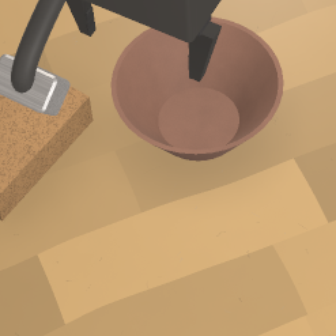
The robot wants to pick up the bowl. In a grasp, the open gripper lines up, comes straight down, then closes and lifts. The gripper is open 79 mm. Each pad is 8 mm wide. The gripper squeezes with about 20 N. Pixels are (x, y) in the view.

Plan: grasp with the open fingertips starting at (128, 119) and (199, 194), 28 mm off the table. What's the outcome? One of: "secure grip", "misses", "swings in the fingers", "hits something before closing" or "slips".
hits something before closing
